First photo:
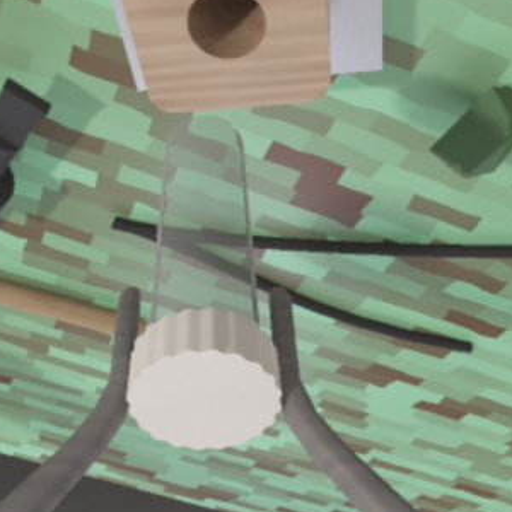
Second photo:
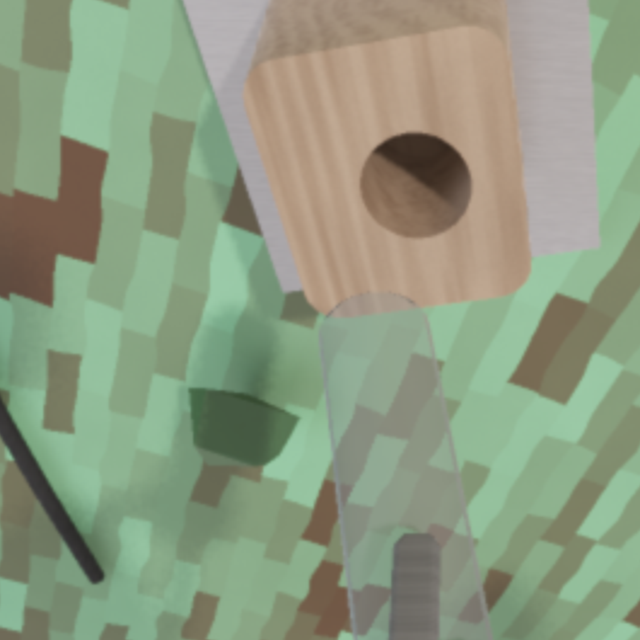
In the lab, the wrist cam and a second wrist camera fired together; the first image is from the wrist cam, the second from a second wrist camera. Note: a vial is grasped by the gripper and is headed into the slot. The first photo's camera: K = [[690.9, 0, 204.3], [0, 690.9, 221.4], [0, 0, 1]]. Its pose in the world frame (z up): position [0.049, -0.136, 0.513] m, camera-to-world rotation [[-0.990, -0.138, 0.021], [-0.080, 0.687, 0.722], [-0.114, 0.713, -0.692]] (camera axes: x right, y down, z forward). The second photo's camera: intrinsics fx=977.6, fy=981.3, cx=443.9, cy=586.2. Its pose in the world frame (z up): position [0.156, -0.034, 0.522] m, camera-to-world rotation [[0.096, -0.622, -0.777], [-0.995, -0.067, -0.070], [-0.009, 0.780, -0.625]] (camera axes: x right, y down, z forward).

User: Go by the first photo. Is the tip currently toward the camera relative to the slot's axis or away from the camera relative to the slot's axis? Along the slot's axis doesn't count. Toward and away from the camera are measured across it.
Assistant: Away
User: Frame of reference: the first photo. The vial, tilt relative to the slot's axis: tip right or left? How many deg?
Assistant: Left, 5 degrees
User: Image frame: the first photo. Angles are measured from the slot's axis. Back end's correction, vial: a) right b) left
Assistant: b
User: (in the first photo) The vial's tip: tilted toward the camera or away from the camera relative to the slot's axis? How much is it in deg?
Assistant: Away, 10 degrees
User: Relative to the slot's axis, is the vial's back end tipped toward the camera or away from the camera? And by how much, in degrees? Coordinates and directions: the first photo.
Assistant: Toward, 10 degrees
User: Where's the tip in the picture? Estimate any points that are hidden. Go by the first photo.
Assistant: [204, 148]
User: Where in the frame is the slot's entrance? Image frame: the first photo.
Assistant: [226, 24]
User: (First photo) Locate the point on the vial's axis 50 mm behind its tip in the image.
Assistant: [204, 292]
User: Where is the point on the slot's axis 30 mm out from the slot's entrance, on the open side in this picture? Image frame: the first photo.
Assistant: [215, 87]
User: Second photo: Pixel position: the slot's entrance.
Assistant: [416, 187]
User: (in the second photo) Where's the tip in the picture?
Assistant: [374, 331]
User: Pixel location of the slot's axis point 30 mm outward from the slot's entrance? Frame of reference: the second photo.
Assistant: [411, 277]
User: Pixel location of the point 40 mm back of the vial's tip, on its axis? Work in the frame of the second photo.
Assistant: [405, 527]
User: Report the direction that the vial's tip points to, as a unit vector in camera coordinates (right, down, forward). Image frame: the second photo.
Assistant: [-0.15, -0.84, 0.52]
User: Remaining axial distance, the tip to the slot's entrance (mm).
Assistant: 46.6 mm
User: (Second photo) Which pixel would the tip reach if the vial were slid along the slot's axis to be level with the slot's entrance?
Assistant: [386, 183]
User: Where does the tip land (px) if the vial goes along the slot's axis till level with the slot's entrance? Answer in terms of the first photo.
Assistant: [223, 42]
